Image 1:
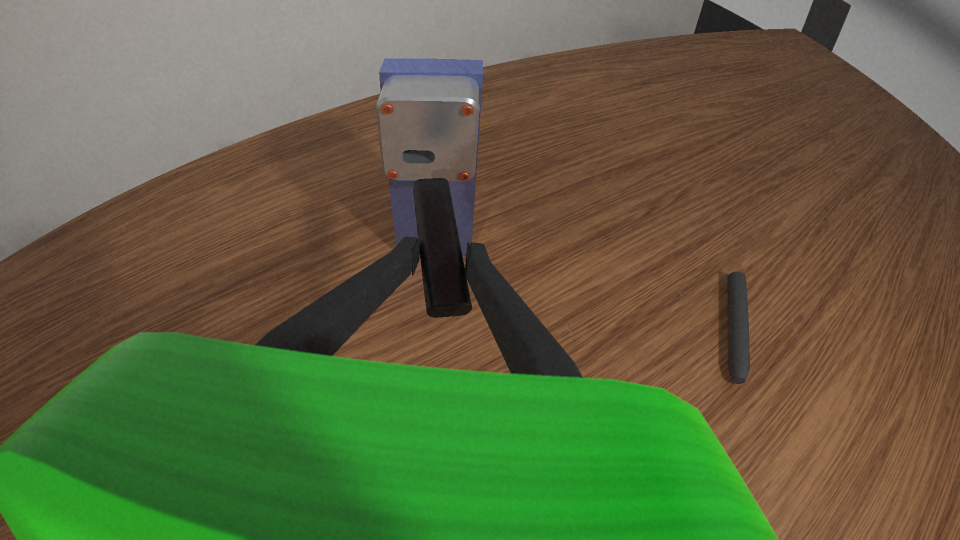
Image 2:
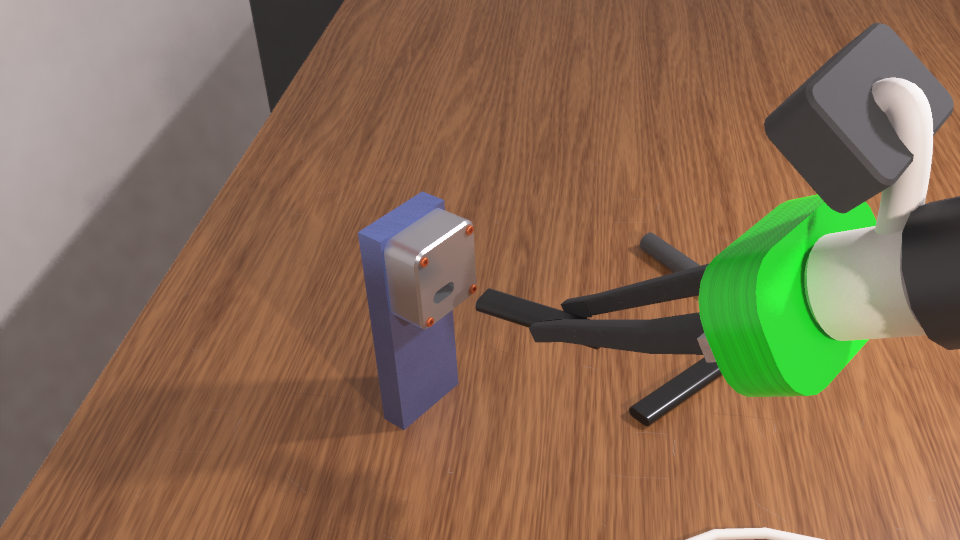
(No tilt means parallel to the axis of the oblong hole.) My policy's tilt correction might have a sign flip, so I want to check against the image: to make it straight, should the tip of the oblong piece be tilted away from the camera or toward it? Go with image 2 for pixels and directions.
The tip should be tilted away from the camera.
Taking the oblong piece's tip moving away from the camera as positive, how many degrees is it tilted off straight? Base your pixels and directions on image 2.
-7°
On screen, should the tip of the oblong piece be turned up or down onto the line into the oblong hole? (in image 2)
up
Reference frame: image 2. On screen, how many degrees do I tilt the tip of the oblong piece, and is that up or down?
7°, up
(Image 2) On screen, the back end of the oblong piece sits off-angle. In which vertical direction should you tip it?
Down
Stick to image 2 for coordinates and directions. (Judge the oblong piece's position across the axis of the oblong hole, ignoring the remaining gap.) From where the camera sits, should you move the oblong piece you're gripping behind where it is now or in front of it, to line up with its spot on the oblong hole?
In front
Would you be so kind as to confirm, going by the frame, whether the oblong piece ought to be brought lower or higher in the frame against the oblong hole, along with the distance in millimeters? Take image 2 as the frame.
Lower, 5.5 mm
